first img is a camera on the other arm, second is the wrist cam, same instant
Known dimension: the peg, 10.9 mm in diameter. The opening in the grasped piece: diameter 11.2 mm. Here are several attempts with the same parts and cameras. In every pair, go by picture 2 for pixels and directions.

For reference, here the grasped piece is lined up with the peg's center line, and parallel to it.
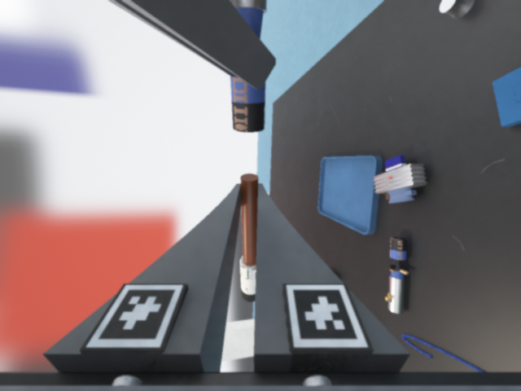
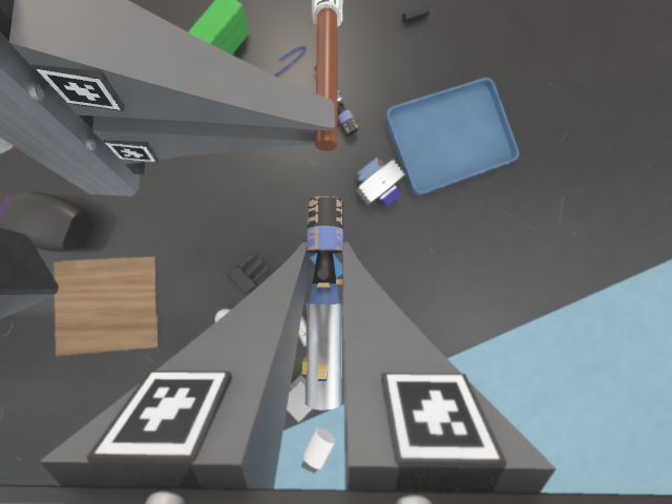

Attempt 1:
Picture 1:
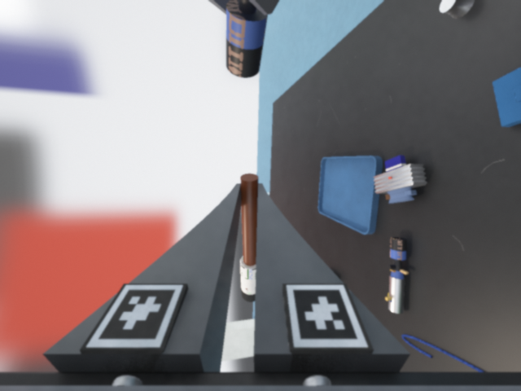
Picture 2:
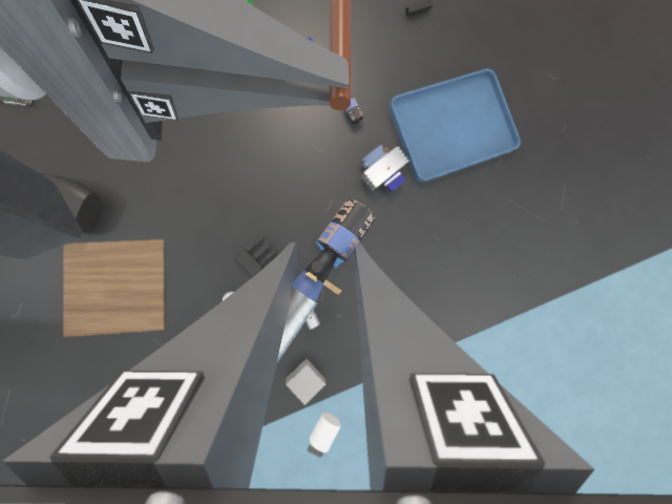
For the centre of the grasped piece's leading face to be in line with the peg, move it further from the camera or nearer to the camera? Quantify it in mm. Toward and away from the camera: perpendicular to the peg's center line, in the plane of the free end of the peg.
Nearer, 1 mm
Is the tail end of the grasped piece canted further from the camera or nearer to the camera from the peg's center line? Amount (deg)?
Nearer, 4.7°
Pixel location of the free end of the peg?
(340, 103)
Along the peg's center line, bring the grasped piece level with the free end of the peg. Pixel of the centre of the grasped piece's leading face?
(359, 103)
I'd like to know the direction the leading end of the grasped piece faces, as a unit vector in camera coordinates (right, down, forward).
[0.56, -0.81, 0.16]
